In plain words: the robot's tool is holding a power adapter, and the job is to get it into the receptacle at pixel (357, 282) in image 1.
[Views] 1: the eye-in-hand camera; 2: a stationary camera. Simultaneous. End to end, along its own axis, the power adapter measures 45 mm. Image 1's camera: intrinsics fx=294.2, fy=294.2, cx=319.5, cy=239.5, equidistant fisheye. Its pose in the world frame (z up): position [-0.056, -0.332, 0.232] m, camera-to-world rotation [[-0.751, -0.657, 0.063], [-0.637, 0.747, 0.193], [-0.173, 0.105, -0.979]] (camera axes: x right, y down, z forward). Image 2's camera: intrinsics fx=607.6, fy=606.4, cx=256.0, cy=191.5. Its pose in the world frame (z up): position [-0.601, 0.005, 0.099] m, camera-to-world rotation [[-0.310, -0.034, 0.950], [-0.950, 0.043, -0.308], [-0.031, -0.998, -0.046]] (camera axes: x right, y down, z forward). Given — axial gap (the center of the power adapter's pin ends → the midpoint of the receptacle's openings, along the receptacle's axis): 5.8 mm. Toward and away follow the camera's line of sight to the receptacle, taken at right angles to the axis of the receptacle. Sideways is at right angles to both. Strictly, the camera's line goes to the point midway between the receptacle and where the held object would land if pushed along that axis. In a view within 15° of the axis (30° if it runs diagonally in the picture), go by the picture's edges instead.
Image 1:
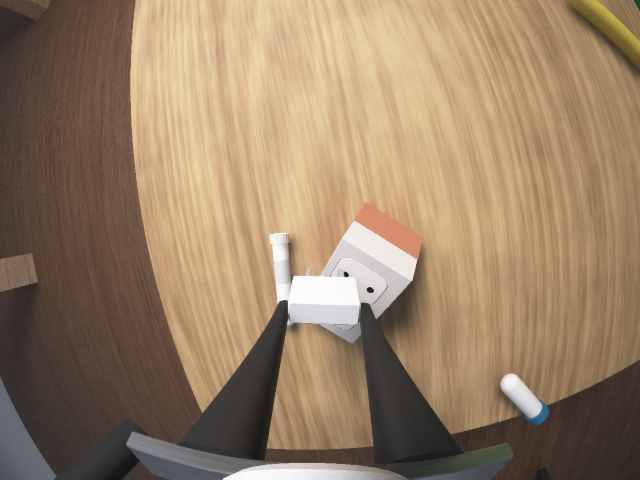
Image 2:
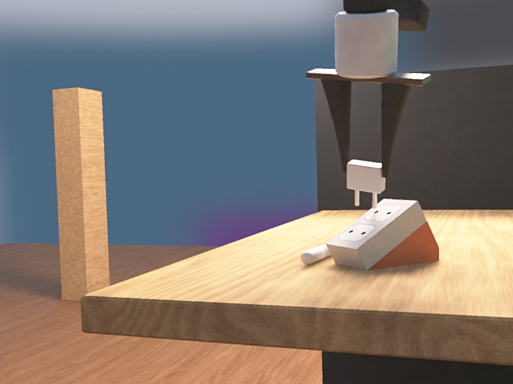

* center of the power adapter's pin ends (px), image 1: (325, 270)
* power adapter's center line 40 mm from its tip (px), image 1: (324, 308)
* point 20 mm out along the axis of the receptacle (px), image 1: (347, 302)
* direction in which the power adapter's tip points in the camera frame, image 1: [0.03, -0.38, 0.92]
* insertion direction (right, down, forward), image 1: [0.39, -0.50, 0.77]
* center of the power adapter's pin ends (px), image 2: (365, 206)
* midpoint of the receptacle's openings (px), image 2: (382, 212)
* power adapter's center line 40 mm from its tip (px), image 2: (365, 168)
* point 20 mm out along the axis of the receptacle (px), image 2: (374, 194)
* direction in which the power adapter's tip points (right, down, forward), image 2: [0.06, 0.93, 0.36]
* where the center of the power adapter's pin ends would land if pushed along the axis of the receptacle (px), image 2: (368, 211)
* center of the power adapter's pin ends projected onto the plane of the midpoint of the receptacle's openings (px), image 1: (328, 265)

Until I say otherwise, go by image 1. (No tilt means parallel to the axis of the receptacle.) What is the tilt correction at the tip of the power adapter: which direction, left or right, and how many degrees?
Right, 16.2°

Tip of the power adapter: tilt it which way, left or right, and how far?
16.2° to the right

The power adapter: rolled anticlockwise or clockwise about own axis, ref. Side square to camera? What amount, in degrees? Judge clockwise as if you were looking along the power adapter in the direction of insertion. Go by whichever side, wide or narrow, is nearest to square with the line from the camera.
clockwise, 0.8 degrees

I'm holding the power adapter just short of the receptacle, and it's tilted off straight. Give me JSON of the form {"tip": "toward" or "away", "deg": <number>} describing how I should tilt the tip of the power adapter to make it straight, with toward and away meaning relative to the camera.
{"tip": "toward", "deg": 17.6}

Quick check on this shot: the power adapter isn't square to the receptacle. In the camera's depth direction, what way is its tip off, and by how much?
Away from the camera, 17.6°

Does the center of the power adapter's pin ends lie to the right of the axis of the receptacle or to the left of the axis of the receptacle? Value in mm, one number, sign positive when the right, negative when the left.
-21.6

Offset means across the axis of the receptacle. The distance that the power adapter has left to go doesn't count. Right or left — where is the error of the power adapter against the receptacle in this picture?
Left

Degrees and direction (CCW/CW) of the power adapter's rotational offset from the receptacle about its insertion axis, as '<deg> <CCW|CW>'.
23.8 CCW

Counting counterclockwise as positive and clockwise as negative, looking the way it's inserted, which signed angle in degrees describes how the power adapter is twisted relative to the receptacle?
23.8°
